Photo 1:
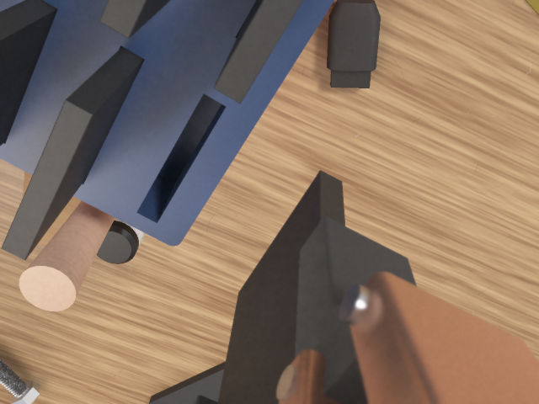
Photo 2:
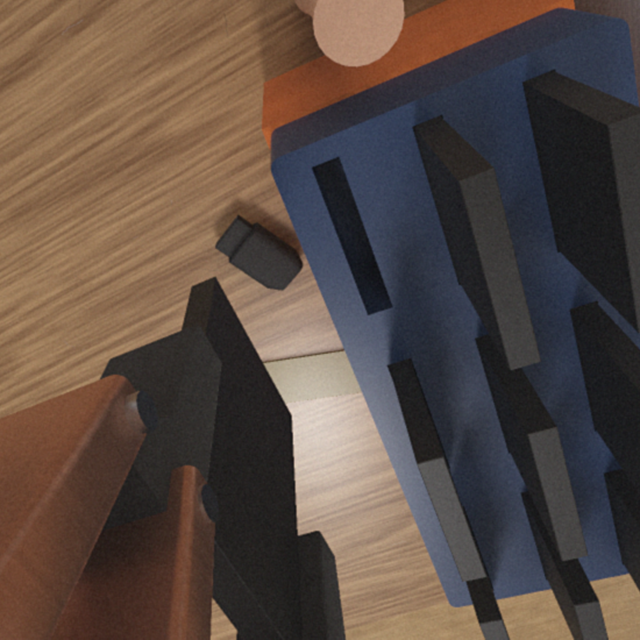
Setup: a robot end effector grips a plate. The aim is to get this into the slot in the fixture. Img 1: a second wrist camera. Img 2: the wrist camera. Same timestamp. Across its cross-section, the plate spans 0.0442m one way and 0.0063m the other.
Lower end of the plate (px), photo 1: (287, 240)
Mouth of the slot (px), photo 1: (178, 162)
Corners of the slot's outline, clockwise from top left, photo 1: (203, 93), (226, 106), (157, 223), (136, 212)
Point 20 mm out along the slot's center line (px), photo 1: (163, 196)
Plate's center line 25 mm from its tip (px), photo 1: (281, 301)
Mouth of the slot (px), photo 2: (354, 241)
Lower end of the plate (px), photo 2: (244, 353)
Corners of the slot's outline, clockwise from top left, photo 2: (311, 167), (339, 156), (393, 307), (367, 315)
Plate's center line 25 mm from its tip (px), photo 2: (240, 419)
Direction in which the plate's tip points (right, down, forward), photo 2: [0.07, -0.50, 0.86]
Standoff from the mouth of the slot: 23.0 mm
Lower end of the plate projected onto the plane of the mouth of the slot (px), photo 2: (247, 308)
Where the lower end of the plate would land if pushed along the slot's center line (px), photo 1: (290, 197)
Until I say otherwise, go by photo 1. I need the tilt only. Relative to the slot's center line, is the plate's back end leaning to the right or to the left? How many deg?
0 degrees
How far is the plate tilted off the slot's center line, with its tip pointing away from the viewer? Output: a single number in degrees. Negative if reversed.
0
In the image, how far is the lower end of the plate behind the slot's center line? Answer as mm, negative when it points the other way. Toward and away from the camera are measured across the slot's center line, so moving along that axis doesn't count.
1.5
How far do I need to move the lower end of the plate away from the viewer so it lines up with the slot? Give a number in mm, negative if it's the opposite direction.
-1.5
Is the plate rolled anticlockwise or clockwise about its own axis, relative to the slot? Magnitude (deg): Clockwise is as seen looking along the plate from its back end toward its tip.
2 degrees anticlockwise
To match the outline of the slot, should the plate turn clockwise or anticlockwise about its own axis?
Clockwise
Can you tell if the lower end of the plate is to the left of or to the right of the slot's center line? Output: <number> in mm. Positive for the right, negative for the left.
34.2
